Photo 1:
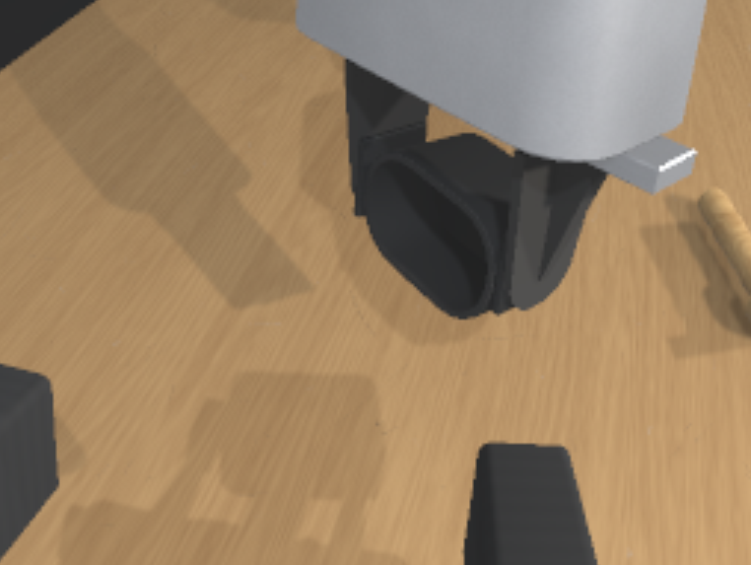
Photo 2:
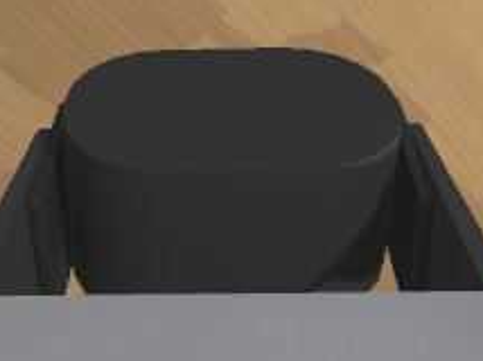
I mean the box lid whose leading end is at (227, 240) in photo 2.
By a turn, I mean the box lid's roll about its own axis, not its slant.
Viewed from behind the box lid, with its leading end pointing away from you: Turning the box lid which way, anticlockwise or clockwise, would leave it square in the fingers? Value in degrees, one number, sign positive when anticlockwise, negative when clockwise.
-5
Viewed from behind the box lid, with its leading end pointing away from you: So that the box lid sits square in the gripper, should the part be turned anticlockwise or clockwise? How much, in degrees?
Clockwise, 5°
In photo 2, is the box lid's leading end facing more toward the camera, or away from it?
Away
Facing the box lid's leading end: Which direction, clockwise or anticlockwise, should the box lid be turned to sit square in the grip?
Anticlockwise
